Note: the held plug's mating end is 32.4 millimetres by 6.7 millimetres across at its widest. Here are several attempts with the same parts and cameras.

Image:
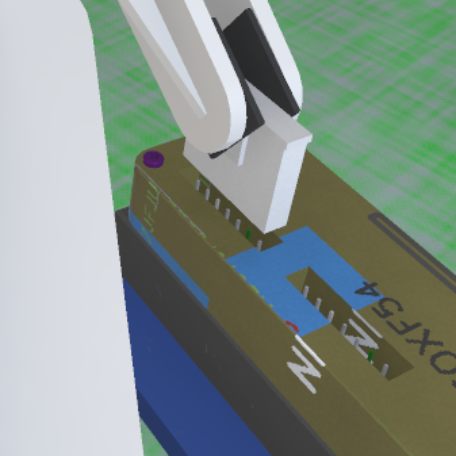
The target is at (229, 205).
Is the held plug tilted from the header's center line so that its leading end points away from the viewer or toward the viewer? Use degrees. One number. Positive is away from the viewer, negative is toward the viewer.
0

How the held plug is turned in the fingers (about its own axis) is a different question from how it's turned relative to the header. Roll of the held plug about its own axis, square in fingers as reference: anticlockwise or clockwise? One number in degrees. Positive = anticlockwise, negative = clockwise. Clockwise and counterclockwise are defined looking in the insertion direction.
0

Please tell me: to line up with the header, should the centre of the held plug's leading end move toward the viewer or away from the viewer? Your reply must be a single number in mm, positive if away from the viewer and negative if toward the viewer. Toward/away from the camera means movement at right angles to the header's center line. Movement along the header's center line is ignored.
0

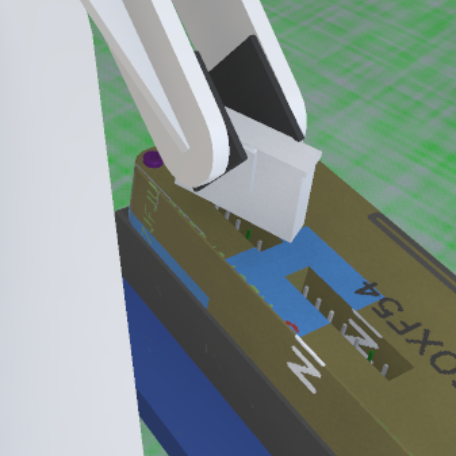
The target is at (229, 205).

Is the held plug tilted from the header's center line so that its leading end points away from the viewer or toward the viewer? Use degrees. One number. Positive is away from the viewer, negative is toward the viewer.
13

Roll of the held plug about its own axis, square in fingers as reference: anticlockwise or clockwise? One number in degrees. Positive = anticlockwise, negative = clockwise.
24

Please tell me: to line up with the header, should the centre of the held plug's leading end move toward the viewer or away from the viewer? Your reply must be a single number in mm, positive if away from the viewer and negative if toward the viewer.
0

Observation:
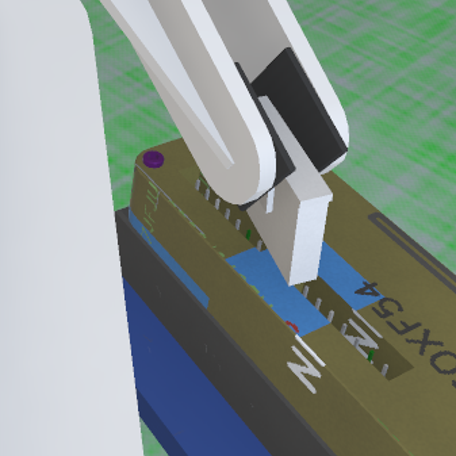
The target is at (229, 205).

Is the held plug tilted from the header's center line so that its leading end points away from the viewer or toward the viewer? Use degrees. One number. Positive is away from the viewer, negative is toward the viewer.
5

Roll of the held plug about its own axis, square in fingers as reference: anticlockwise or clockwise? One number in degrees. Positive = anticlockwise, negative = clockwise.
-16

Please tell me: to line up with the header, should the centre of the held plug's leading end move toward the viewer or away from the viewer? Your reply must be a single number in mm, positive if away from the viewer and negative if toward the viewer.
10

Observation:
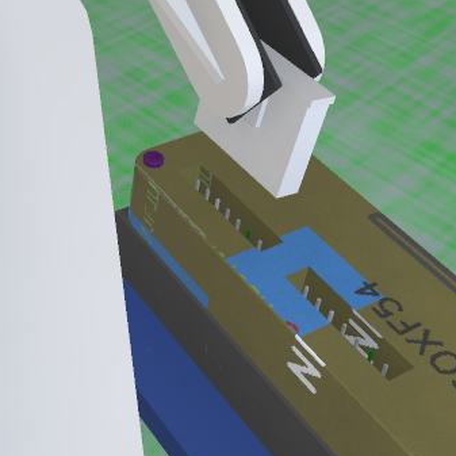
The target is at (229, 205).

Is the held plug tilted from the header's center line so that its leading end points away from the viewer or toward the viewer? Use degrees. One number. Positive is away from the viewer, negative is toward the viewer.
-5

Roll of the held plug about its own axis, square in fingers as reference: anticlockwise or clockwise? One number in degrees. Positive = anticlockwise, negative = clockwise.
0

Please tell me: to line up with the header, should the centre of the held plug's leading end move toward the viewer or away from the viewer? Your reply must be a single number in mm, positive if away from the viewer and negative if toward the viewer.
-4

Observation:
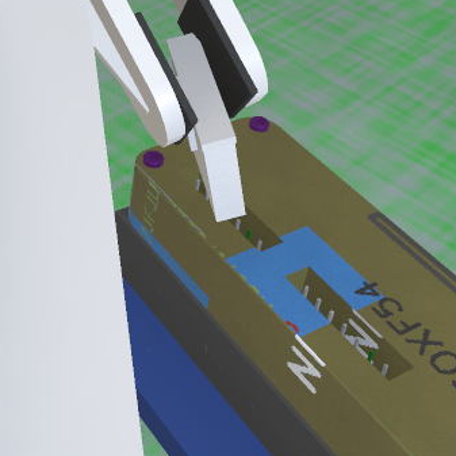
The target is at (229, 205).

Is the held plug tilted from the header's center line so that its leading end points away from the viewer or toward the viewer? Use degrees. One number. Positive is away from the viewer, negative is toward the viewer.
14

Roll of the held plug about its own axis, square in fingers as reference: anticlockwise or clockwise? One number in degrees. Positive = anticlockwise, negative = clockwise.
-15

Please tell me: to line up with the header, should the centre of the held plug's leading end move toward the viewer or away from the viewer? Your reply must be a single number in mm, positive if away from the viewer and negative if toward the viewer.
4

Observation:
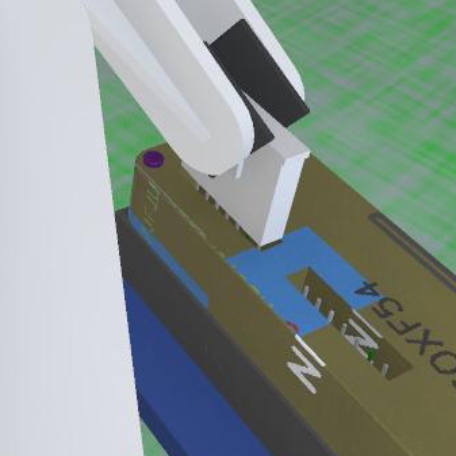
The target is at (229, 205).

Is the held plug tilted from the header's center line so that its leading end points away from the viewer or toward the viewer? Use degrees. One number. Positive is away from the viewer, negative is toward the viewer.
1

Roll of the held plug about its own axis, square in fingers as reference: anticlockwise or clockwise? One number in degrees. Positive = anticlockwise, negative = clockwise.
-17

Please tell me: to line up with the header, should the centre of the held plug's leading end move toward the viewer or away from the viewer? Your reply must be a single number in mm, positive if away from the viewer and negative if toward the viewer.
0

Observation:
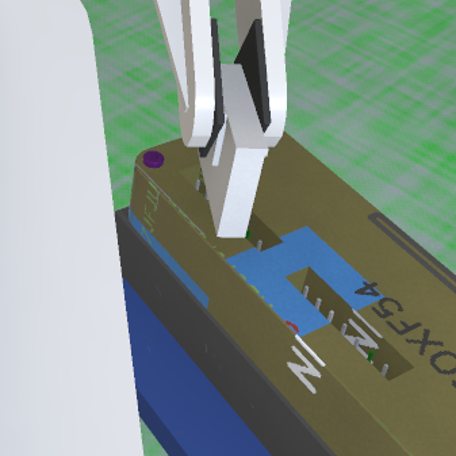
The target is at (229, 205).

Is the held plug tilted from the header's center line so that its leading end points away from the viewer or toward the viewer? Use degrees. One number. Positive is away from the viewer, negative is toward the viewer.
0

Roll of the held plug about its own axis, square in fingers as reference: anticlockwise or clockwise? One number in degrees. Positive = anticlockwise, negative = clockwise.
0

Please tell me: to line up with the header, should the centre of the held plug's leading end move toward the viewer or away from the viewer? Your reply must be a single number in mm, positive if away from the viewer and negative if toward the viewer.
-3

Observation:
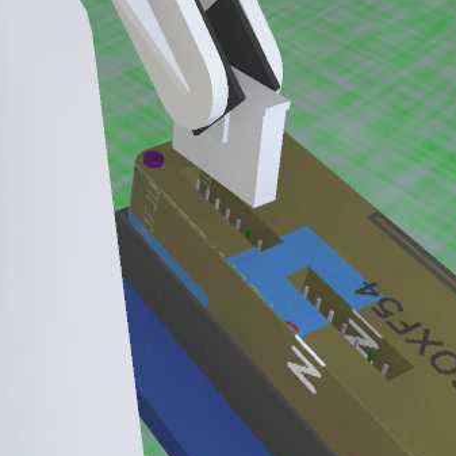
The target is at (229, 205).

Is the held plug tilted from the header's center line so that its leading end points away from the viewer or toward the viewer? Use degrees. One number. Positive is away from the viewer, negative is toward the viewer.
-6

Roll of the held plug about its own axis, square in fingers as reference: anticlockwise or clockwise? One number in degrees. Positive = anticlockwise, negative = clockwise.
0

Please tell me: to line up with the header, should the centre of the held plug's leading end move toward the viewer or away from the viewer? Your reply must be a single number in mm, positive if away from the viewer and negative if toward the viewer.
-6
